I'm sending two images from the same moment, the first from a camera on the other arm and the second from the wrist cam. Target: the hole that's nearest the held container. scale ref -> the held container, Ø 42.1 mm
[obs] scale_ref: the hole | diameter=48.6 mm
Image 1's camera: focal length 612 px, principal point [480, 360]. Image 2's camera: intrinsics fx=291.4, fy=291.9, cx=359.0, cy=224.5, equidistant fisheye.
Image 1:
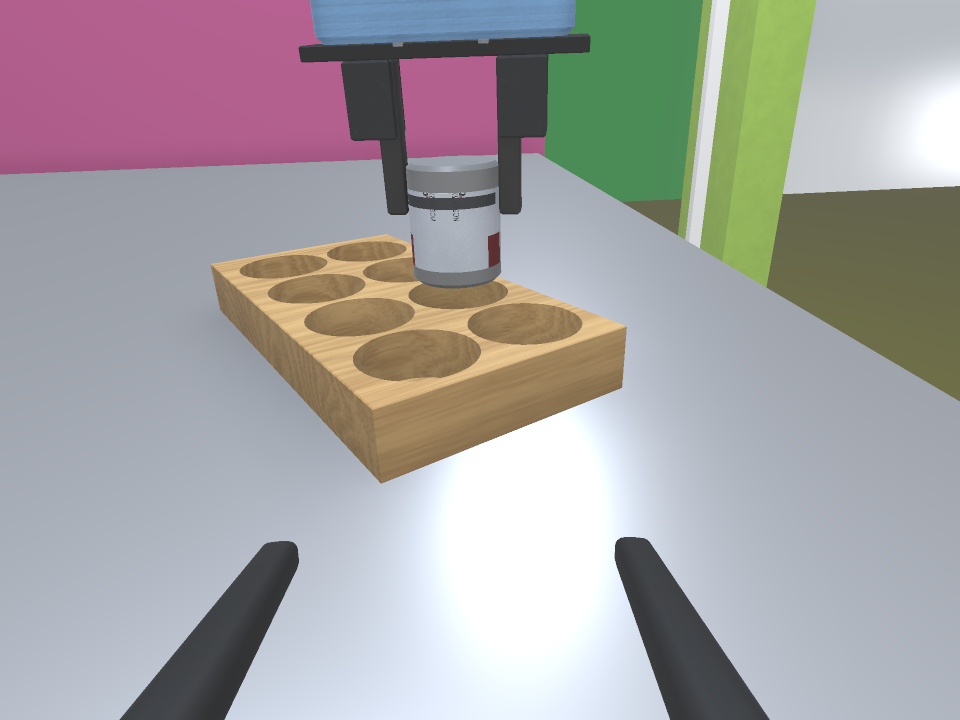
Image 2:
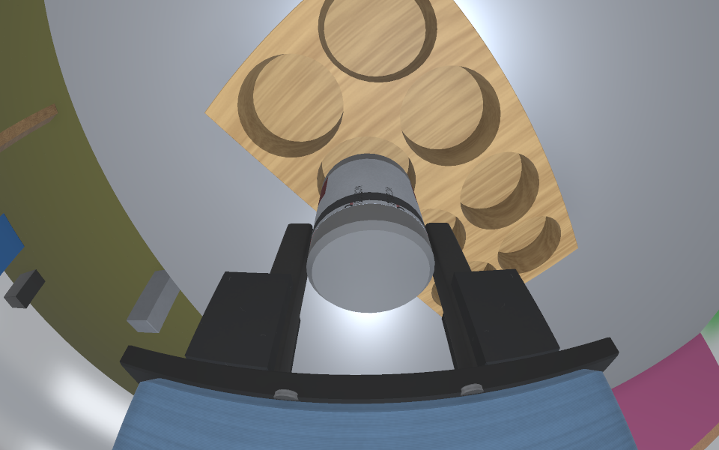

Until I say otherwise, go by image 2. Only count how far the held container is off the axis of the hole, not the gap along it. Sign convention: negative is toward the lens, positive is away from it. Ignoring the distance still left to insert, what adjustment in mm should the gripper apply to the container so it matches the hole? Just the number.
-1.2
